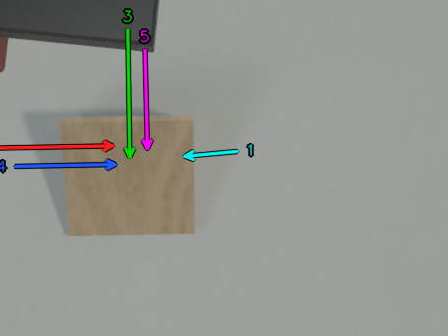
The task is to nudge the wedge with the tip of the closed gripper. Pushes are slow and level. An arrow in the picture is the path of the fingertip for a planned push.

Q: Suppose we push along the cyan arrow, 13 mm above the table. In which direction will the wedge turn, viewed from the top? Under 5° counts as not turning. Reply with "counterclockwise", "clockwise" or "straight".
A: straight

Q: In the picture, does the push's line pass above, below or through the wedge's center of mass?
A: Through it

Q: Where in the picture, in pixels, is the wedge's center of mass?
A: (130, 163)

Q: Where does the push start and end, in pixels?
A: From (236, 151) to (185, 156)
